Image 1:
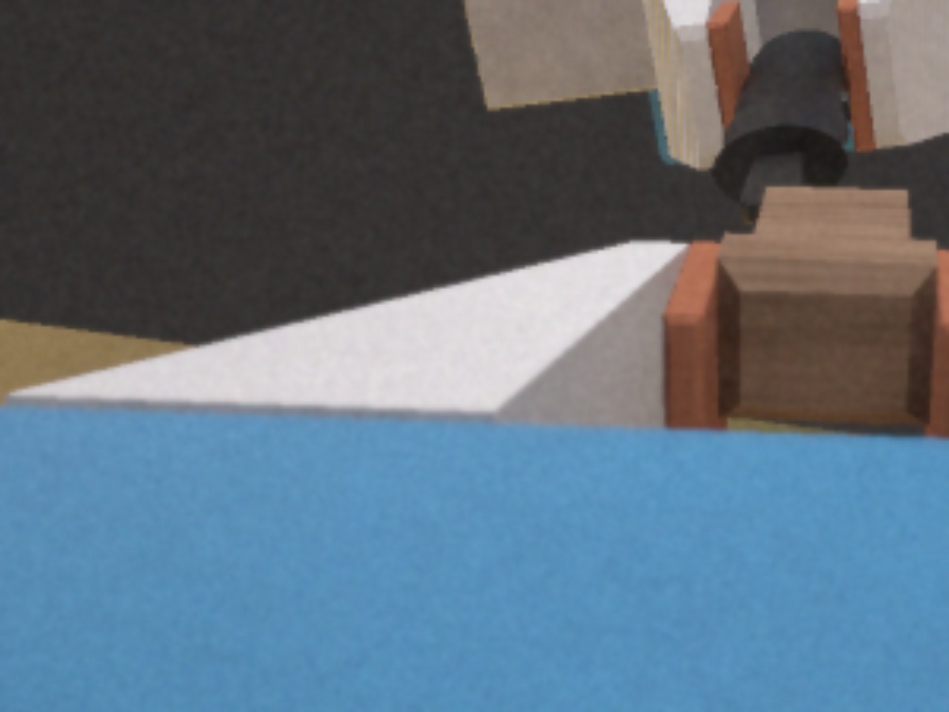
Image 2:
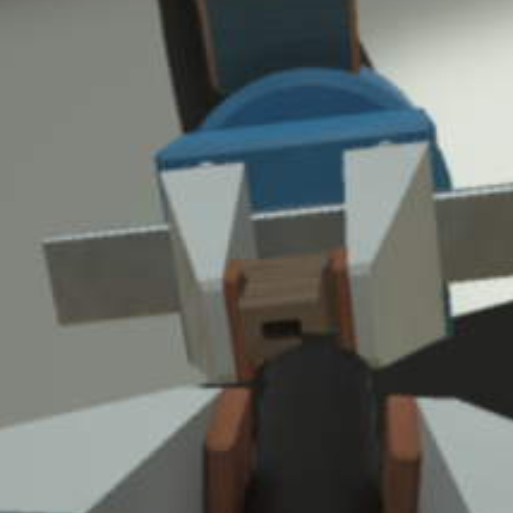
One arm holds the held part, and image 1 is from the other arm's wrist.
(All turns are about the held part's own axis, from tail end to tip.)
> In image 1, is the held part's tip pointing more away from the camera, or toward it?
Toward
